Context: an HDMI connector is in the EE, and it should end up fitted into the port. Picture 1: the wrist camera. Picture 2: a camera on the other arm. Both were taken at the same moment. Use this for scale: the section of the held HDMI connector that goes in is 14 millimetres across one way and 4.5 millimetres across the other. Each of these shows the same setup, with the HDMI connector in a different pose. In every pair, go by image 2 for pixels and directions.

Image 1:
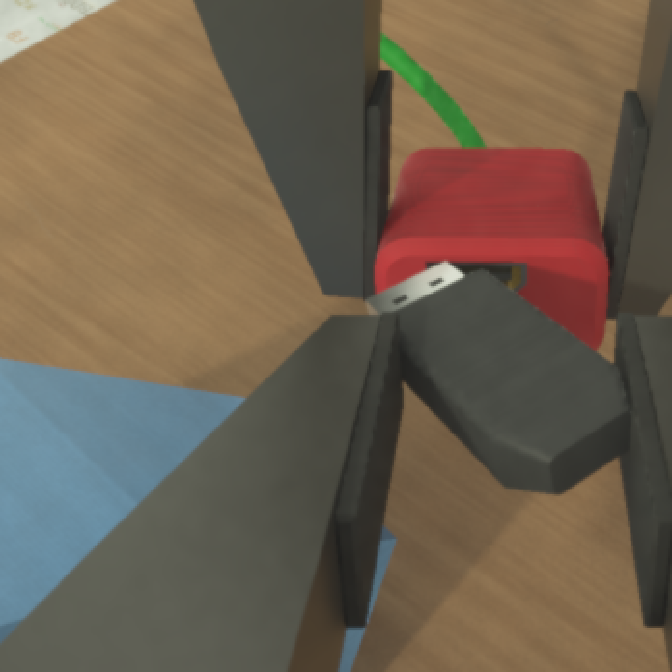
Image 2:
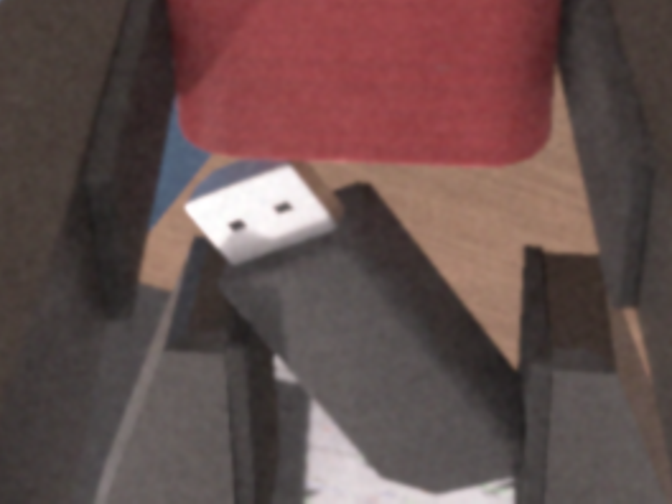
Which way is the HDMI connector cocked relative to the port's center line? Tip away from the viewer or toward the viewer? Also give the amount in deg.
9.7° away
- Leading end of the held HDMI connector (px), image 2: (242, 170)
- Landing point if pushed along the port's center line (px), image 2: (240, 133)

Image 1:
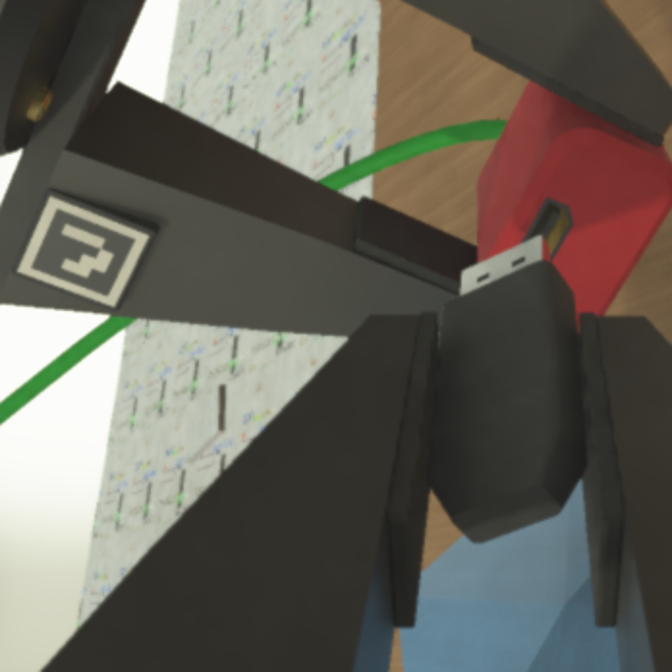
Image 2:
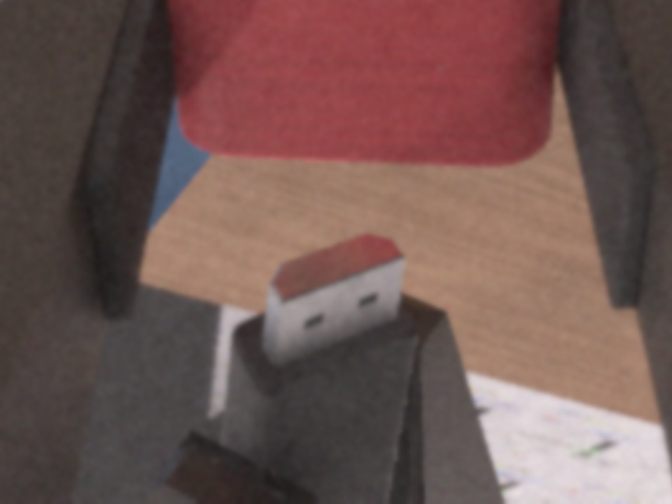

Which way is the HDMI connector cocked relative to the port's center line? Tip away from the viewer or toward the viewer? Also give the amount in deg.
1.2° toward
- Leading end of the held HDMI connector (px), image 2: (334, 262)
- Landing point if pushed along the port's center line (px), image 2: (332, 179)
